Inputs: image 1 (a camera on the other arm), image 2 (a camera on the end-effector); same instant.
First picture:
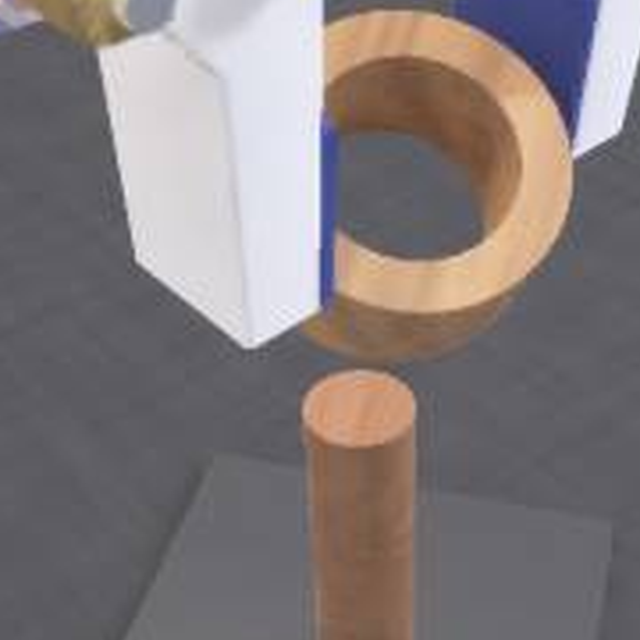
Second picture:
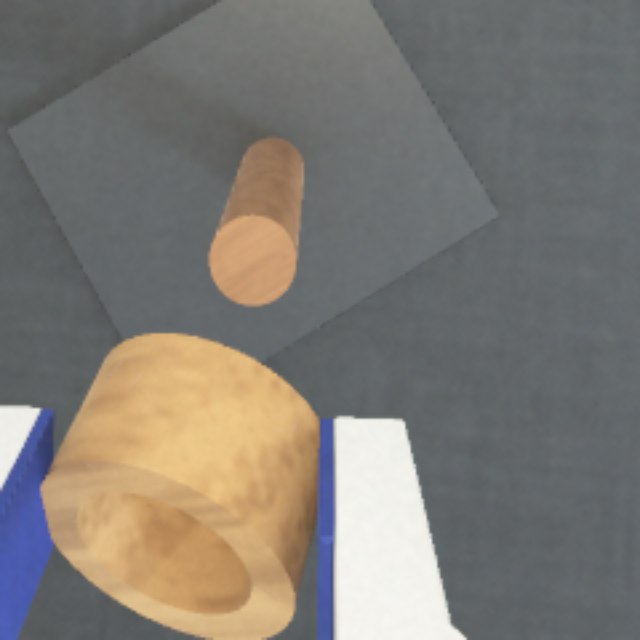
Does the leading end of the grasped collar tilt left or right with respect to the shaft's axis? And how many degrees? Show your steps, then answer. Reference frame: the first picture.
Leading end at (385, 222)
10 mm back along its center line: (399, 187)
If it were straight, that would be at (385, 150)
The difference has a component of 13.6 px right
At about 8.73 px/mm, that's 13.6 / 8.73 = 1.6 mm
Its rear end leans asin(1.6 / 10) = 9° that way, so its leading end points left
So: 9° left
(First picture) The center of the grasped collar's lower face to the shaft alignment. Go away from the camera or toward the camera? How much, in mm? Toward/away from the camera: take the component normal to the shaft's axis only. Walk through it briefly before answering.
The first picture: leading end at (385, 222), shaft at (359, 407)
The second picture: leading end at (212, 419), shaft at (252, 260)
Let g be the gap along the axis, d the offset away from the first picture's camera, and s the offset to the right in the first picture
s ≈ 4.0 mm
In the first picture it looks 22.3 mm out along the axis: 0.74 g + 0.68 d - 0.01 s = 22.3
In the second picture it looks 21.6 mm out along the axis: 0.35 g - 0.8 d + 0.49 s = 21.6
Solving: g = 37.6 mm, d = -8.1 mm
So: 8.1 mm away
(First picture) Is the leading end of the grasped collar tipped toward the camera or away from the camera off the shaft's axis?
away
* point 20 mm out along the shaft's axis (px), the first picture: (356, 297)
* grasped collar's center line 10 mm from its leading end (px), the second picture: (185, 490)
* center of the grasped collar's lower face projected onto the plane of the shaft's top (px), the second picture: (238, 307)
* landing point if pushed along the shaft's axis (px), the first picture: (387, 445)
